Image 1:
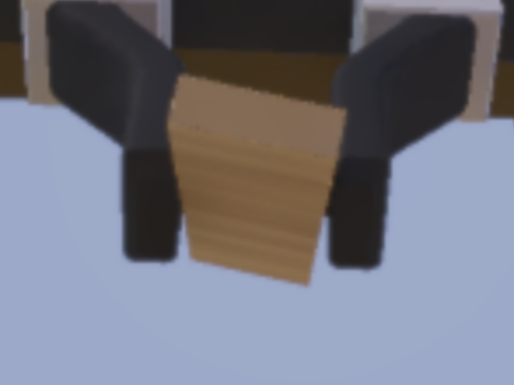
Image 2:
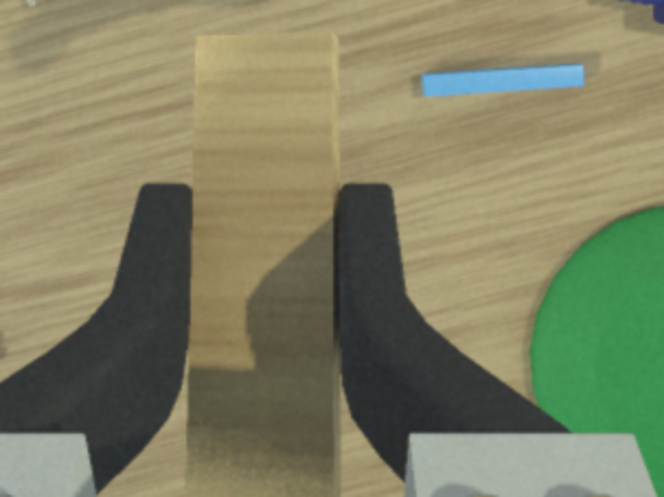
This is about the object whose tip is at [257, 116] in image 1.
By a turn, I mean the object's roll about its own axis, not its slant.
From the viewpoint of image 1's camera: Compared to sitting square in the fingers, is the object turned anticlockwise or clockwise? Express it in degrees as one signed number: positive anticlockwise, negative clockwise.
-11

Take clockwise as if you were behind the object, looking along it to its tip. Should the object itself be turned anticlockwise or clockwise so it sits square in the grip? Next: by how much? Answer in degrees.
11 degrees clockwise
